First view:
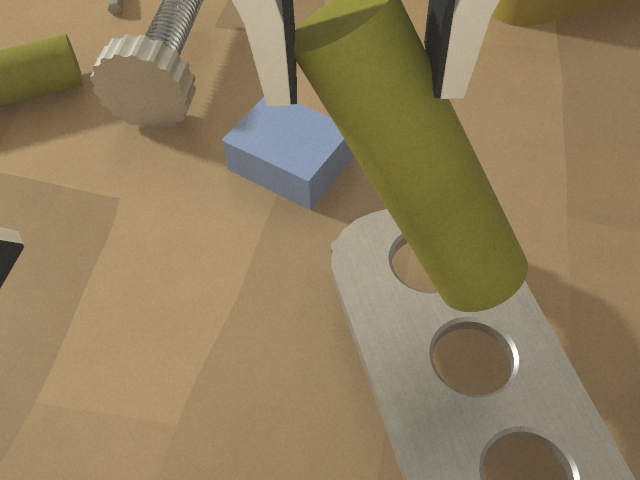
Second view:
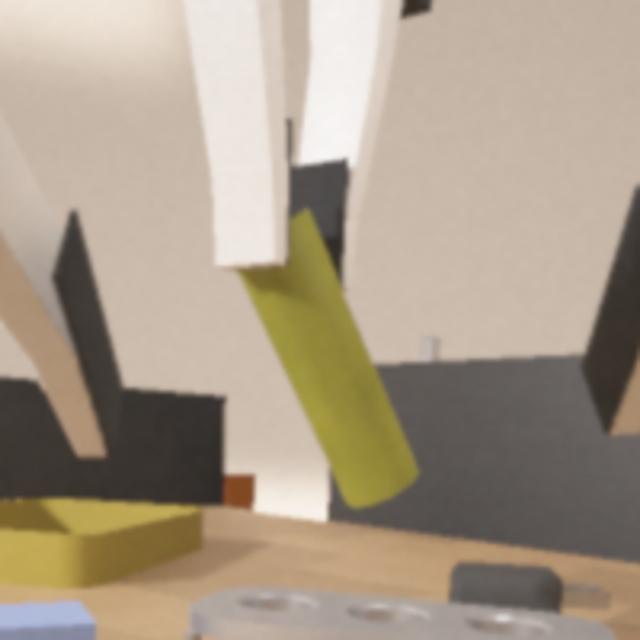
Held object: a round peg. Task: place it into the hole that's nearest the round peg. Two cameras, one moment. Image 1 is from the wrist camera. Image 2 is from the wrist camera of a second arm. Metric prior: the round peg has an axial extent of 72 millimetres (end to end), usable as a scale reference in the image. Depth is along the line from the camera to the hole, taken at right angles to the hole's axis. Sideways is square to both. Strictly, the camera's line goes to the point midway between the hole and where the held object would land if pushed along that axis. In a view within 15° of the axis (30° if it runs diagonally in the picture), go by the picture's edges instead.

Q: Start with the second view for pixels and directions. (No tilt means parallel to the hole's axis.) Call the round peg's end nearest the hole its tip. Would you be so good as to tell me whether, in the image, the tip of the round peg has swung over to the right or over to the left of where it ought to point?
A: It has swung 26° over to the right.

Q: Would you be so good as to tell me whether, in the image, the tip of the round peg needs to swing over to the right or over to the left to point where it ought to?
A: It needs to swing 26° over to the left.

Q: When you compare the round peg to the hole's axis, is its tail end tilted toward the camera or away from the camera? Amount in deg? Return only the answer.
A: toward, 20°

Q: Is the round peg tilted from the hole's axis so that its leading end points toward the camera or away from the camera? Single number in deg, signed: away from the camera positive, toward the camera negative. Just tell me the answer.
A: 20

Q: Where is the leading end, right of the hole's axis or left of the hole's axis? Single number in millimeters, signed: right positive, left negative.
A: -4.0

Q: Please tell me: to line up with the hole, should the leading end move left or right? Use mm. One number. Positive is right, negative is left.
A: 4.0

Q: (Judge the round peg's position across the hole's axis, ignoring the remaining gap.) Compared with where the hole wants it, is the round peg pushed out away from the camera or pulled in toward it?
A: Pulled in

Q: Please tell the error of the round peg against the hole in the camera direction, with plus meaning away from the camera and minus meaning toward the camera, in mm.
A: -1.7 mm
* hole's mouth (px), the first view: (473, 355)
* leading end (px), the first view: (482, 276)
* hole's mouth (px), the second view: (387, 613)
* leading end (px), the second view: (381, 485)
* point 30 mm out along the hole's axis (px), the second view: (394, 510)
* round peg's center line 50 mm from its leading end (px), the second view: (305, 315)
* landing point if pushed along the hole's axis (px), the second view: (374, 613)
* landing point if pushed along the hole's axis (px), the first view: (460, 346)
